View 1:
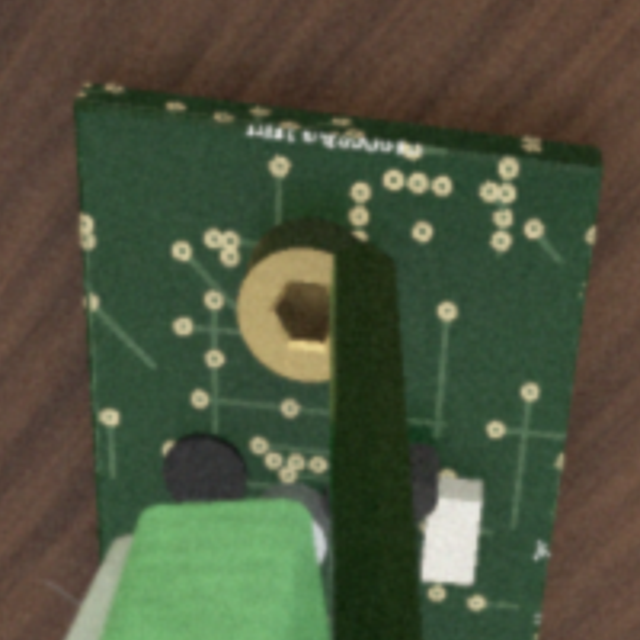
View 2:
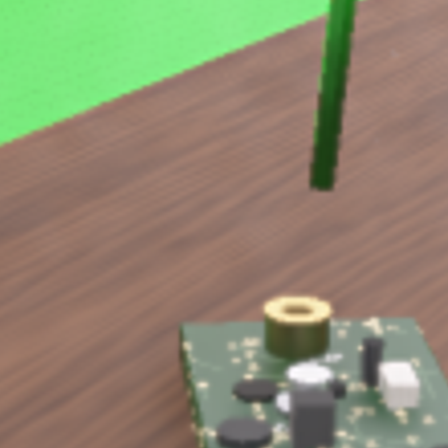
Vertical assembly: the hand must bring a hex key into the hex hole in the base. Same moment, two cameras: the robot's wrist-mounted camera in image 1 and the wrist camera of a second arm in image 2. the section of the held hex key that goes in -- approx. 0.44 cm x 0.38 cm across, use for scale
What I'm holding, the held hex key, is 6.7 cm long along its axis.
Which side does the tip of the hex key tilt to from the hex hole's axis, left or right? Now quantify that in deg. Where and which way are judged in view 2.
left, 4.0 deg
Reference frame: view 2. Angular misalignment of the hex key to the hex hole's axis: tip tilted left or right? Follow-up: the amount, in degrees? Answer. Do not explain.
left, 4.0 deg
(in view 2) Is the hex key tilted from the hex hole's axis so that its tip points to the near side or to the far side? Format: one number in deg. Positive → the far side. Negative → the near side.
-0.5
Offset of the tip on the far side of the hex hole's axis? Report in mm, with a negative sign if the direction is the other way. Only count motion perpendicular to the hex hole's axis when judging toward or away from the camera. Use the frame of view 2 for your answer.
+10.8
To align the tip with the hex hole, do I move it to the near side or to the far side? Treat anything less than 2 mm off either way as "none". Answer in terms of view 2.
near side
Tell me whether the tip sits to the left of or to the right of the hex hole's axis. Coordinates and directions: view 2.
right
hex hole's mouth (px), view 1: (307, 316)
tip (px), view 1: (362, 272)
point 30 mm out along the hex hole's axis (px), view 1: (264, 521)
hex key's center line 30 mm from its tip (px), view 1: (370, 515)
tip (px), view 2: (321, 187)
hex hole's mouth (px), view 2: (297, 309)
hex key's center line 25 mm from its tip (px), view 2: (340, 25)
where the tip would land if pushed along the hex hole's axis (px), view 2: (316, 284)
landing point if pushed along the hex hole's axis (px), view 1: (375, 184)
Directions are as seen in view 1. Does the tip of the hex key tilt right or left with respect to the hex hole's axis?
left
